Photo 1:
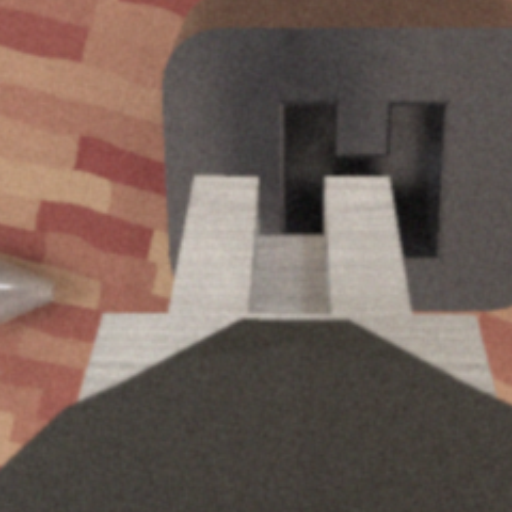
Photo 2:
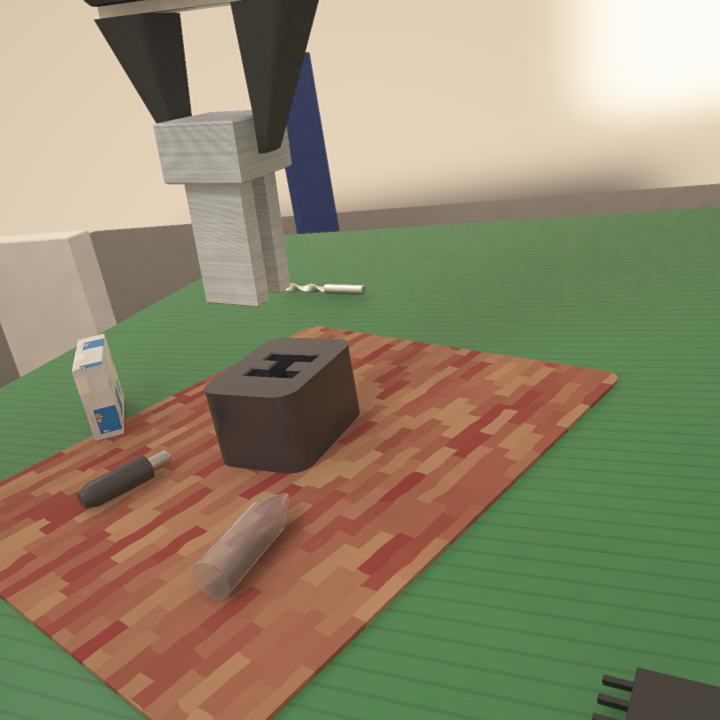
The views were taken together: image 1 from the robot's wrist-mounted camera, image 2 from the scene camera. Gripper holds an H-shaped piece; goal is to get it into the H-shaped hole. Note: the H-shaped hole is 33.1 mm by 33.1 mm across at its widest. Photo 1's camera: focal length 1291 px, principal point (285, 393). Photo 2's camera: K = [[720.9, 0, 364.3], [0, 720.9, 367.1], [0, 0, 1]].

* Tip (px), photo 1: (291, 262)
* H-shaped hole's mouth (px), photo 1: (363, 185)
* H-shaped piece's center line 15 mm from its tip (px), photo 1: (290, 300)
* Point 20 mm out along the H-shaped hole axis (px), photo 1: (367, 215)
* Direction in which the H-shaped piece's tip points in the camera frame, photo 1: [0.01, -0.51, 0.86]
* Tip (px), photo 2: (249, 295)
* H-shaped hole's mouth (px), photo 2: (281, 364)
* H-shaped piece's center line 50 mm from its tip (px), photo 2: (234, 203)
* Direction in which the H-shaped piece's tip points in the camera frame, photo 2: [0.09, 0.90, 0.42]
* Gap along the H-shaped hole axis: 47.9 mm
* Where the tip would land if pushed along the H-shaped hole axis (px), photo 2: (267, 375)
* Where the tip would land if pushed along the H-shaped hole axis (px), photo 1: (291, 182)

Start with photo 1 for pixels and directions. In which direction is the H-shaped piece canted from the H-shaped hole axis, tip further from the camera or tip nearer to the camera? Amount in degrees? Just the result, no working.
Nearer, 4°

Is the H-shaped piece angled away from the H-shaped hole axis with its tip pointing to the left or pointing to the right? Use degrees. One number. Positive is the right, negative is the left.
1

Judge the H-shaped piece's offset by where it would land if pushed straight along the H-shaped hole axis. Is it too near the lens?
Yes

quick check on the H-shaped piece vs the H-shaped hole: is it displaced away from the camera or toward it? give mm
toward the camera, 1.9 mm

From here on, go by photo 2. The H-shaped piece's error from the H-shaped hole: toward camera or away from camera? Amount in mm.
Toward camera, 11.7 mm.

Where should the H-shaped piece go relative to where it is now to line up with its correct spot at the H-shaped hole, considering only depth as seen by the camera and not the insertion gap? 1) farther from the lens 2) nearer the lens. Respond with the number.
1

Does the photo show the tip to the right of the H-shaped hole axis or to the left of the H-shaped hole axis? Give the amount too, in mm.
Left, 9.4 mm

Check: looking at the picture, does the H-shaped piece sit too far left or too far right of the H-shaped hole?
Too far left
